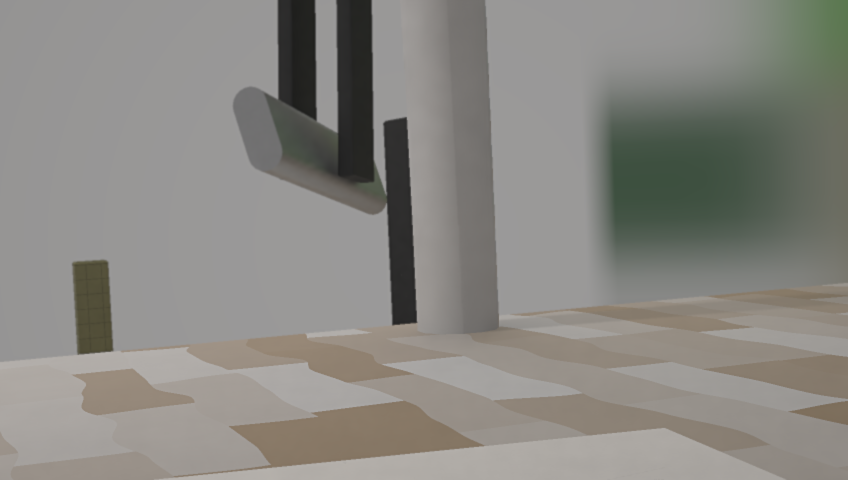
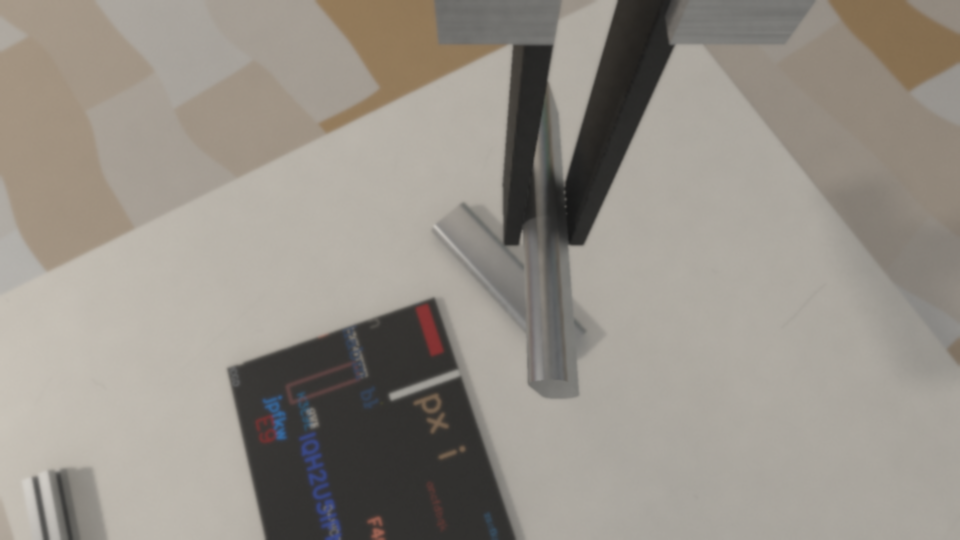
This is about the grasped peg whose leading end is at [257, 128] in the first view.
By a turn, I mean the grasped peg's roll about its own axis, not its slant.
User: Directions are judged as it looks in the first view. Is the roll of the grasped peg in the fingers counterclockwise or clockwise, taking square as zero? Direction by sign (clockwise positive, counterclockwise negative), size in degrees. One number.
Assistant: -19.4
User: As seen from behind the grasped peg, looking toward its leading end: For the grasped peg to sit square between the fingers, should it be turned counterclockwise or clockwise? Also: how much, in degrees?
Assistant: Counterclockwise, 19.4°
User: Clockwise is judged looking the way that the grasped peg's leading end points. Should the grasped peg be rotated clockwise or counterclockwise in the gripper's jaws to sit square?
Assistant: Counterclockwise
